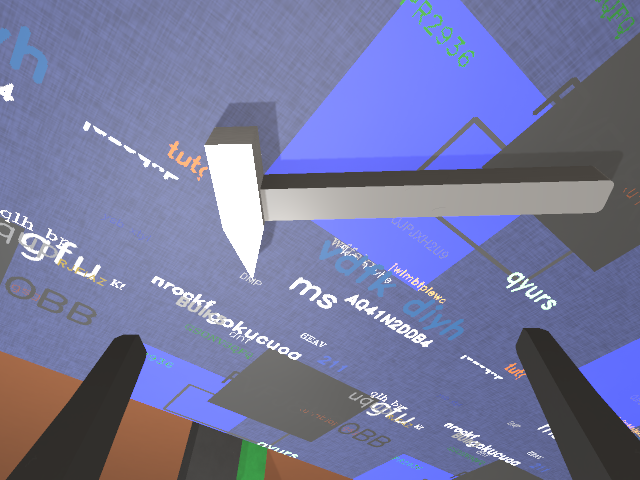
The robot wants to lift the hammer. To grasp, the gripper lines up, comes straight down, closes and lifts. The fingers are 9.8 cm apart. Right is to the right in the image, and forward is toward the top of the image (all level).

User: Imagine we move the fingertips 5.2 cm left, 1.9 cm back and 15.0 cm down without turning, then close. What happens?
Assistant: It's held firmly, and lifts cleanly.

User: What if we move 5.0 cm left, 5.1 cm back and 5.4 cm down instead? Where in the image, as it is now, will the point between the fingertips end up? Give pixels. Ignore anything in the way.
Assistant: (214, 316)

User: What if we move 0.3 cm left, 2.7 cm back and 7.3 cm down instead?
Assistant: (319, 248)
